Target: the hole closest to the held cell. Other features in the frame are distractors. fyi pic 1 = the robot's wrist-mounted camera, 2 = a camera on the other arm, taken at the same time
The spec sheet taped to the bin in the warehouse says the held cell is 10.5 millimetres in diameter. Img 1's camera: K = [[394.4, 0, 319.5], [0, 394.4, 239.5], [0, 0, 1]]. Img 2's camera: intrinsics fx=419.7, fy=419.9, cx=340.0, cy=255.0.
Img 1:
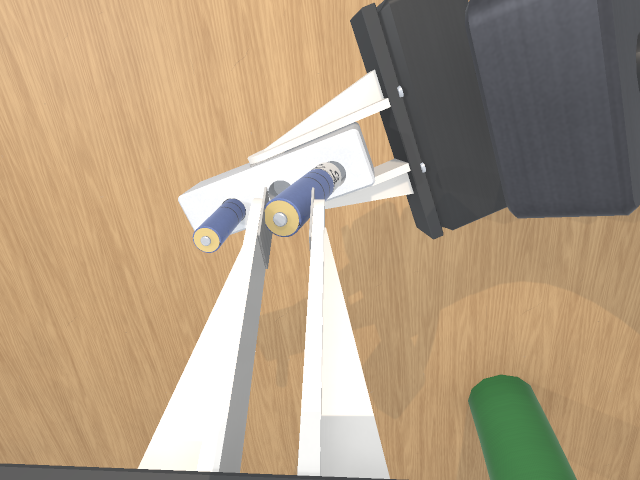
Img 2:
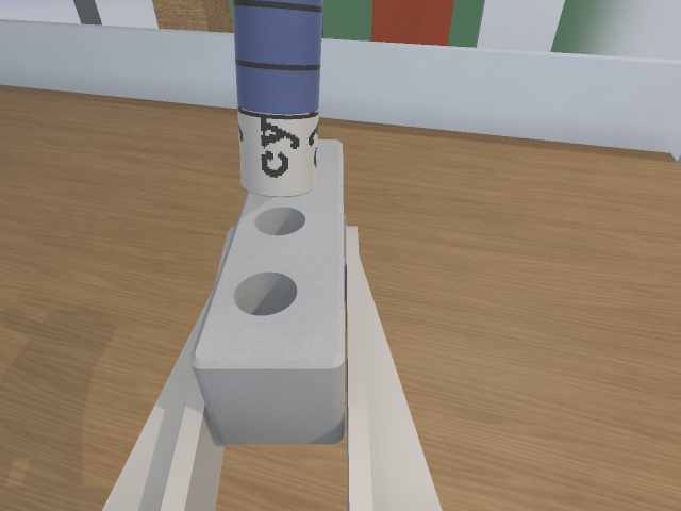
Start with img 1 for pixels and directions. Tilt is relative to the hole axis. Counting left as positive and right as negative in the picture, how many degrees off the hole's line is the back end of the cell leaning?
11°

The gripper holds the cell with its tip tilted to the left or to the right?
The tip is tilted to the right.

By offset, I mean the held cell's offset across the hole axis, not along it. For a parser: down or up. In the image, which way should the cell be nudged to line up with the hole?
down
